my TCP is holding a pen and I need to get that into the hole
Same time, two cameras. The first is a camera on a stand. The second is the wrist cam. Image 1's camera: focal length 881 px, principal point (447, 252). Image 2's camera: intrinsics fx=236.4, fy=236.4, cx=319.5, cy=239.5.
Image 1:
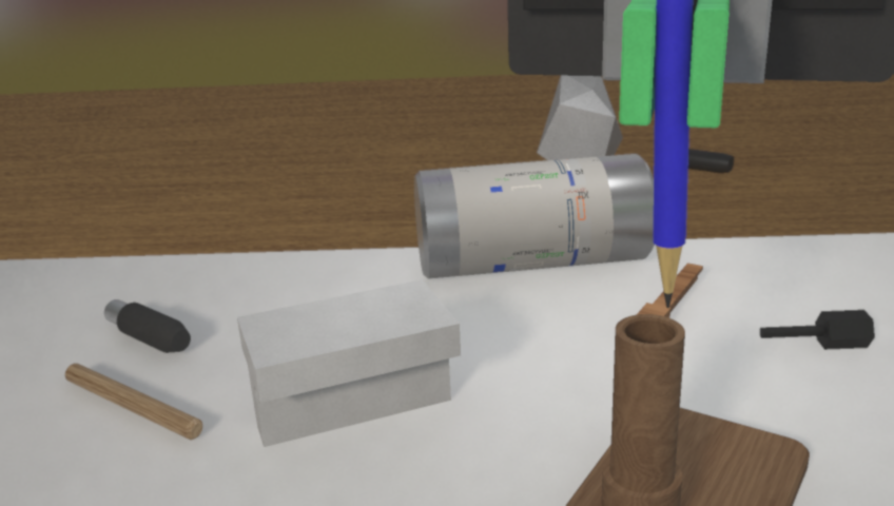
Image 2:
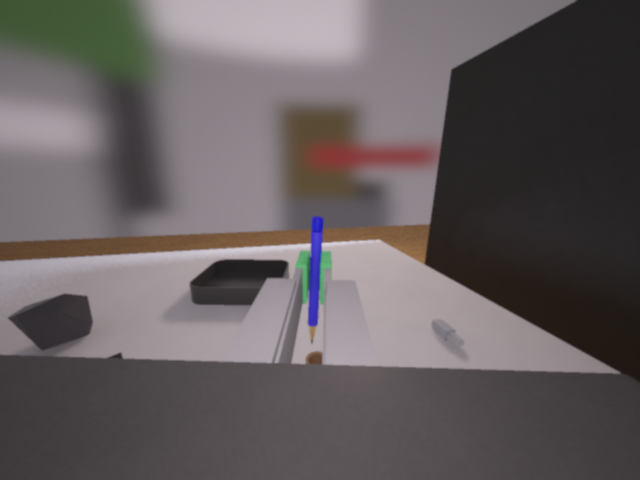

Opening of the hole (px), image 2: (317, 359)
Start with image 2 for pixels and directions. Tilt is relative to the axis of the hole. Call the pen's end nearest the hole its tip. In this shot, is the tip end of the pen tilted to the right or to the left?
It's tilted to the left.
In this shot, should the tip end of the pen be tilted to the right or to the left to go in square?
It should be tilted to the right.
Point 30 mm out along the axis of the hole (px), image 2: (317, 324)
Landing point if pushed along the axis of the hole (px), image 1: (665, 341)
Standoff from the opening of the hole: 9 mm
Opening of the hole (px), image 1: (650, 330)
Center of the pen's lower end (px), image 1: (667, 307)
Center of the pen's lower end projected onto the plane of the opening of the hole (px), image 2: (311, 354)
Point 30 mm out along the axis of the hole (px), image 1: (656, 220)
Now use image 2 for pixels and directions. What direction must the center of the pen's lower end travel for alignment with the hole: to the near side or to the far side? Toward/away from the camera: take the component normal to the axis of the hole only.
Near side
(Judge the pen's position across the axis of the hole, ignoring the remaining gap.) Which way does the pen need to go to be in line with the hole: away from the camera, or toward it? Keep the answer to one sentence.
It needs to go toward the camera.
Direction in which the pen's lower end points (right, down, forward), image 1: [0.08, 0.91, 0.40]
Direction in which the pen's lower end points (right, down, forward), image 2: [-0.05, 0.97, 0.26]
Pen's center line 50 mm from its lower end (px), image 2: (314, 282)
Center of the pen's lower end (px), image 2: (311, 344)
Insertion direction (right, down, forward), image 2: [-0.01, 0.96, 0.27]
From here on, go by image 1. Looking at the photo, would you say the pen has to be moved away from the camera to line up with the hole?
Yes
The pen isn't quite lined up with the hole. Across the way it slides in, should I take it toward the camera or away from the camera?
away
